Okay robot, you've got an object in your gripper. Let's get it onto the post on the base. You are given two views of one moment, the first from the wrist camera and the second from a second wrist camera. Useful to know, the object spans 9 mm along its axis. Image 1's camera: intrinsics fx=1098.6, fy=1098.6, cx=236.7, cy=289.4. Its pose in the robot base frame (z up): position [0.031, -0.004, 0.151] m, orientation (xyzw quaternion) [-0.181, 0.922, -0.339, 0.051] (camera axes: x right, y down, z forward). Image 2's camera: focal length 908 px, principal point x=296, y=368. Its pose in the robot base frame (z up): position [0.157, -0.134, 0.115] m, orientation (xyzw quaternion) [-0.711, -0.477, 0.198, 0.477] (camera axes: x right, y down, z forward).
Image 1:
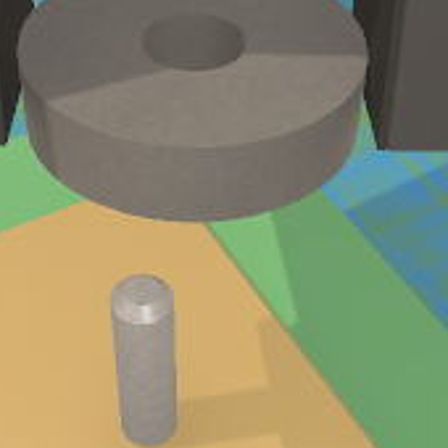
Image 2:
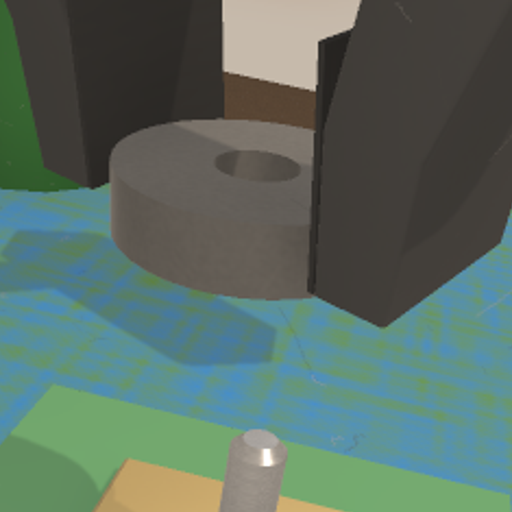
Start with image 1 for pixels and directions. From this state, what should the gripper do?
Tilt the object's rear end 5.3° to the near side, pivoting on its leading end. Move the object 6.3 mm left. Then guide it straight on.
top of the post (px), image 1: x=141, y=290
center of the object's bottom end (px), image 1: x=193, y=116
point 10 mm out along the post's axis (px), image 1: x=138, y=234
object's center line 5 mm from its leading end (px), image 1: x=193, y=74
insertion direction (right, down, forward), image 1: [-0.03, 0.64, 0.77]
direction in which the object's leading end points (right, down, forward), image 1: [-0.03, 0.71, 0.70]
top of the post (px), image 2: x=260, y=439
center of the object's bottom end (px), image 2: x=251, y=235
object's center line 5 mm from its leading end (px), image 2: x=255, y=196
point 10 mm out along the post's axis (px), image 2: x=272, y=374
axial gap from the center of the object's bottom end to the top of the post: 26.8 mm
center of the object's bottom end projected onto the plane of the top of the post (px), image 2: x=221, y=420
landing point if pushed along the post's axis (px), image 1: x=193, y=285
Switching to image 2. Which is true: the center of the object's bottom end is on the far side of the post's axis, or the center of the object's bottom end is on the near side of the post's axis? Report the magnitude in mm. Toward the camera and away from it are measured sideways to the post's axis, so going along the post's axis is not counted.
far side, 3.1 mm
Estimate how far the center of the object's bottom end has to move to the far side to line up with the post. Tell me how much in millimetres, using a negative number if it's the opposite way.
-3.1
